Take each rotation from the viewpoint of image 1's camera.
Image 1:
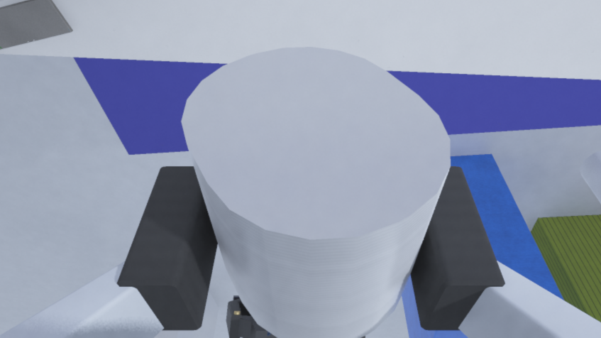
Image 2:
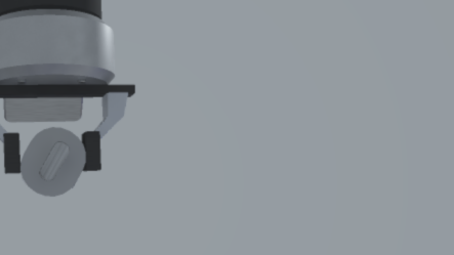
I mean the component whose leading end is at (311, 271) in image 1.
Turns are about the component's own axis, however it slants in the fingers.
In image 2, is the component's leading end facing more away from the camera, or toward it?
toward
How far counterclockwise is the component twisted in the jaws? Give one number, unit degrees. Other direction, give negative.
31.0
